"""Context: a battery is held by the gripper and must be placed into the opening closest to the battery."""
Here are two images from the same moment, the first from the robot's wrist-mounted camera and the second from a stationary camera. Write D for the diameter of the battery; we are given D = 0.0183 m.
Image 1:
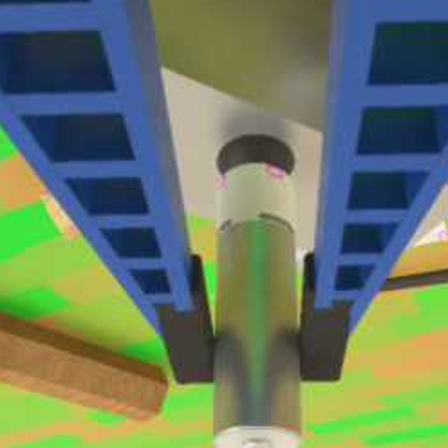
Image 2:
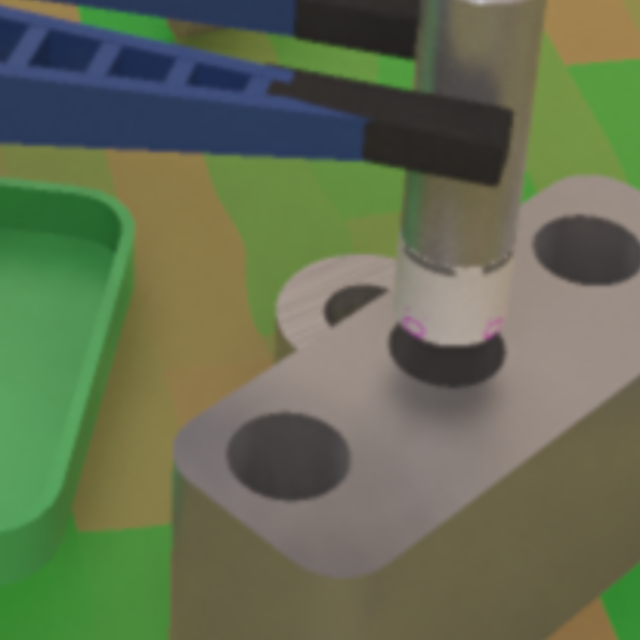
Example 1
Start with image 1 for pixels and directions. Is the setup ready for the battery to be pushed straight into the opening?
Yes. It's lined up and straight, so guide it straight in.
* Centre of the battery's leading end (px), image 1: [255, 188]
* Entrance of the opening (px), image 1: [255, 163]
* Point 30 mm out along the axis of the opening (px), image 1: [256, 265]
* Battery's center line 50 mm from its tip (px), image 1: [257, 377]
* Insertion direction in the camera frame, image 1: [-0.01, -0.91, 0.41]
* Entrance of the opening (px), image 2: [447, 347]
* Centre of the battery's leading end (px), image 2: [449, 309]
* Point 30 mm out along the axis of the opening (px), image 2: [463, 201]
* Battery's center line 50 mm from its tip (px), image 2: [478, 52]
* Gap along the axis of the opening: 8.1 mm
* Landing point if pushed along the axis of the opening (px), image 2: [444, 347]
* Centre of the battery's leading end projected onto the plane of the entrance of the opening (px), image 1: [255, 162]
